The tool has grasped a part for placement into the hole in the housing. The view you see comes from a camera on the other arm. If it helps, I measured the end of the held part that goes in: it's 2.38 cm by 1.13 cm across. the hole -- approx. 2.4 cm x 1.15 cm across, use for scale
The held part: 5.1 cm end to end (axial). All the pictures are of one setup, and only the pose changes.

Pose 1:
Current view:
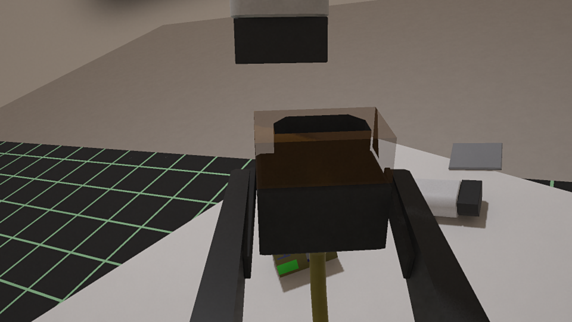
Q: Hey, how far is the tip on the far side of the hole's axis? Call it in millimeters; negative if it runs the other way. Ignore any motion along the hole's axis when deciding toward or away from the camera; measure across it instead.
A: 12.1

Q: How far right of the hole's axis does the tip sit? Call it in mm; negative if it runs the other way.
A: -10.5

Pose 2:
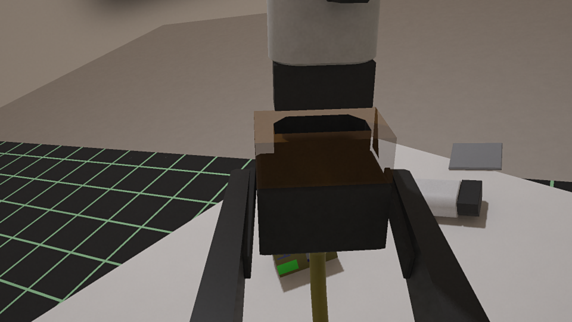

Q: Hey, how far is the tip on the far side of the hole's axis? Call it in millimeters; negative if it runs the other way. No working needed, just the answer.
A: 0.0

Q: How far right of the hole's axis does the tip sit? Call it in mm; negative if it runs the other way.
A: 0.0

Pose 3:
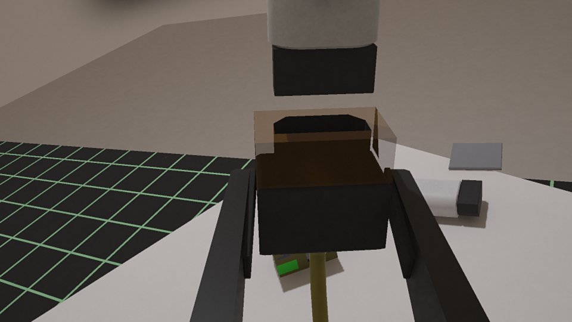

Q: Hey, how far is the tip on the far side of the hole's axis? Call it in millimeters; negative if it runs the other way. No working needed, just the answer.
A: 0.0

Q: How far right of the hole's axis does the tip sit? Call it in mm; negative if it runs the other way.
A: 0.0

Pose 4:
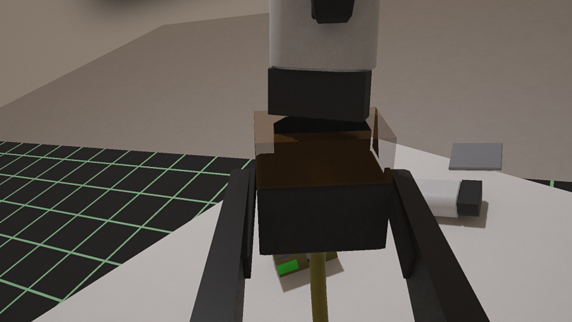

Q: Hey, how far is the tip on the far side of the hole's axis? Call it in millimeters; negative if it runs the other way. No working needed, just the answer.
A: -2.8

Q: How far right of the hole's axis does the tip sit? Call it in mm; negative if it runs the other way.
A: 0.1

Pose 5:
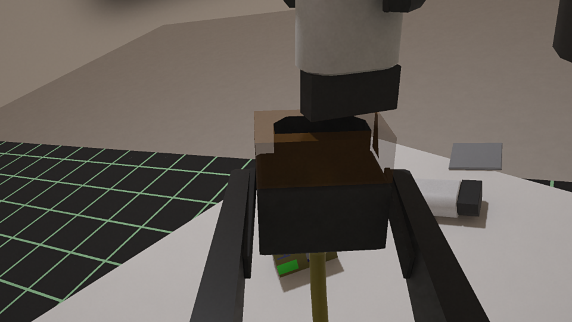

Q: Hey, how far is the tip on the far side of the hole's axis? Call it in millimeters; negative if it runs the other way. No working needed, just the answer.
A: 2.0

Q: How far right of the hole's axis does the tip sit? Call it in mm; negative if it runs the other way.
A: 6.1

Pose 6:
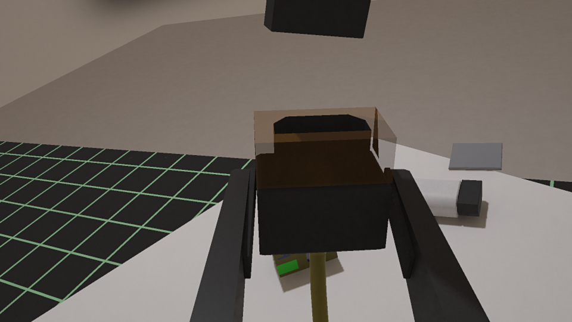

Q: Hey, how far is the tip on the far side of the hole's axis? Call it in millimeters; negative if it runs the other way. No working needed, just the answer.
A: 6.6

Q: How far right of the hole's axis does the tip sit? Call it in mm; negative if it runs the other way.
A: -2.9

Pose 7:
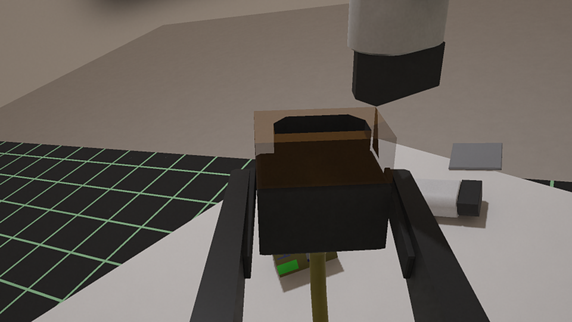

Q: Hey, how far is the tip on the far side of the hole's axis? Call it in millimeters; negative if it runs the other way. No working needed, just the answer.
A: 3.4

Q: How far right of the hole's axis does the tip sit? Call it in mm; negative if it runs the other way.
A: 17.4

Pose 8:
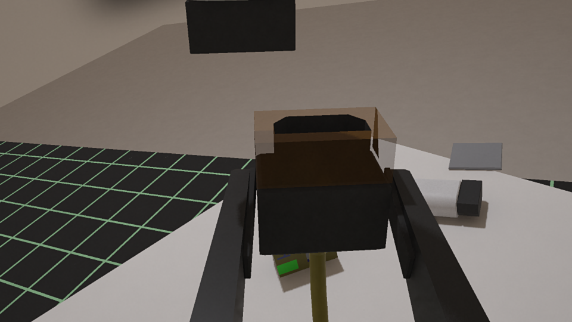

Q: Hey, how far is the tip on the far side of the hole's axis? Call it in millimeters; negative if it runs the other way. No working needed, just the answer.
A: -1.0

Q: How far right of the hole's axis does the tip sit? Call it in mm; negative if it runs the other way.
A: -18.8
